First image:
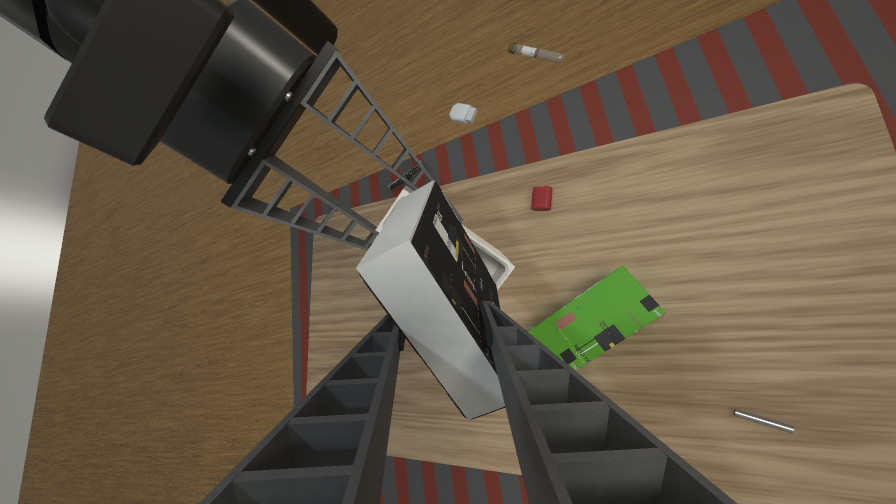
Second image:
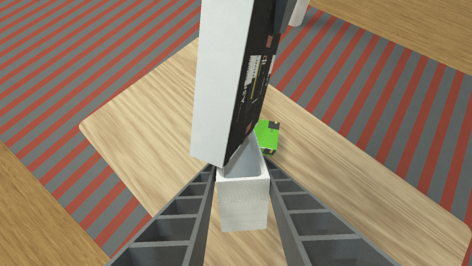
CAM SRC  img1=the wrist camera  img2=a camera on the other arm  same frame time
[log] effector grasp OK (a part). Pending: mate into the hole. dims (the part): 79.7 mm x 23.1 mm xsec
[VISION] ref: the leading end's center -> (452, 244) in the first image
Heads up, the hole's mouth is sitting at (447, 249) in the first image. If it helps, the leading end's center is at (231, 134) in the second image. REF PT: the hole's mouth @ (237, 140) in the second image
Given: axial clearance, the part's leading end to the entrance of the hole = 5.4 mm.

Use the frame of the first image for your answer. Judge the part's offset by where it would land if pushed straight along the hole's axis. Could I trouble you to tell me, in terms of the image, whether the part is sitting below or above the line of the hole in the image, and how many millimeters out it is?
Above, 4.1 mm

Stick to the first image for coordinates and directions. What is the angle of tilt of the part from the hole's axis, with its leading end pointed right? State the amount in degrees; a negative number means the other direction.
7

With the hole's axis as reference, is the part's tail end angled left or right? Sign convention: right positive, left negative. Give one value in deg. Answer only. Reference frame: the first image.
-7

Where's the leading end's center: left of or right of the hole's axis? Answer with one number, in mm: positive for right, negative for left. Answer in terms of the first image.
2.4

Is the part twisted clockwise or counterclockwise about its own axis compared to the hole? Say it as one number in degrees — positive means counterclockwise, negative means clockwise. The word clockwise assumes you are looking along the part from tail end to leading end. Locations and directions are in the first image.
-25

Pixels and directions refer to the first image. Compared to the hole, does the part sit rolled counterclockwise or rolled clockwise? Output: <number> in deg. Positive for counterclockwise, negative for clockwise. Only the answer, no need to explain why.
-25

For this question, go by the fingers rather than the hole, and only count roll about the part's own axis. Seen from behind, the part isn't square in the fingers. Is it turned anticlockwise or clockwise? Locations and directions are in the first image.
anticlockwise

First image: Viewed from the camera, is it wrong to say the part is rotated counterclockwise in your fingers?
No

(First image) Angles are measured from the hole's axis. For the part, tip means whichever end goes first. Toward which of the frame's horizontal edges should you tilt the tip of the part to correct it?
Toward the bottom edge

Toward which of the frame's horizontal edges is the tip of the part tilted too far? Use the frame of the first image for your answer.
Toward the top edge
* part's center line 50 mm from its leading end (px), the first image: (448, 284)
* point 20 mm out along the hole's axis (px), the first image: (450, 257)
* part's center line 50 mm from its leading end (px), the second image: (244, 66)
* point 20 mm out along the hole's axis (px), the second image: (237, 116)
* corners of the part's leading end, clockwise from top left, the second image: (189, 154), (236, 115), (258, 122), (223, 168)
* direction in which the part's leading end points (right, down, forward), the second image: [-0.18, 0.87, 0.45]
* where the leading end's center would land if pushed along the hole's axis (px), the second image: (231, 141)
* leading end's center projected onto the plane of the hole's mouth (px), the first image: (451, 243)
